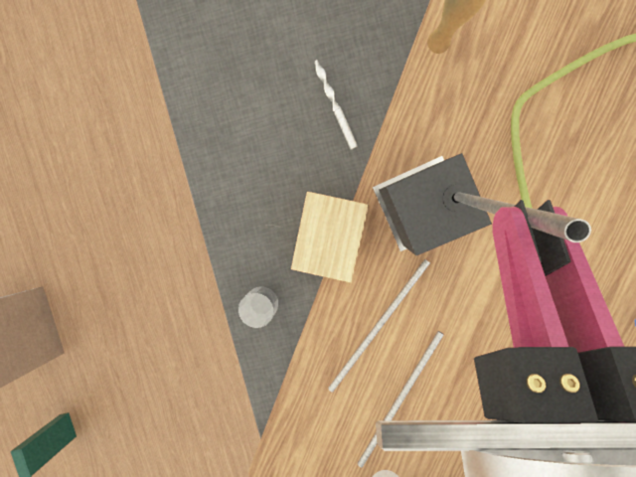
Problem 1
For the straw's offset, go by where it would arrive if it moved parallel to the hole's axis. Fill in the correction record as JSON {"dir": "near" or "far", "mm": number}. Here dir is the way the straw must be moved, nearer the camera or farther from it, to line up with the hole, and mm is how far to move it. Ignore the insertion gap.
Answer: {"dir": "far", "mm": 1.0}
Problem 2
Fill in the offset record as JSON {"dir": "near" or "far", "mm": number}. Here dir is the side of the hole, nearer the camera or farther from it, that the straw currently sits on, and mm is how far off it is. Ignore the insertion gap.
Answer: {"dir": "near", "mm": 1.0}
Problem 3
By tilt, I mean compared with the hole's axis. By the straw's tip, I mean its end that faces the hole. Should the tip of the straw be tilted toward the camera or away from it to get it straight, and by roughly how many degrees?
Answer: Toward the camera, 6°
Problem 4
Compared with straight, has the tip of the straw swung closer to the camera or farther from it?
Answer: farther
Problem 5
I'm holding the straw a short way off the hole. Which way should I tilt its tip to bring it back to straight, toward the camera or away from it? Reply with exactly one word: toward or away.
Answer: toward
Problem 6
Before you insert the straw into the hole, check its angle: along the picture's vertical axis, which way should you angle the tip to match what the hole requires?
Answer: Down
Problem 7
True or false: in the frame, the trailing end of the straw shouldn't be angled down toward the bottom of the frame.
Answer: True
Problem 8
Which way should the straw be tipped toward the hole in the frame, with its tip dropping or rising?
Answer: dropping
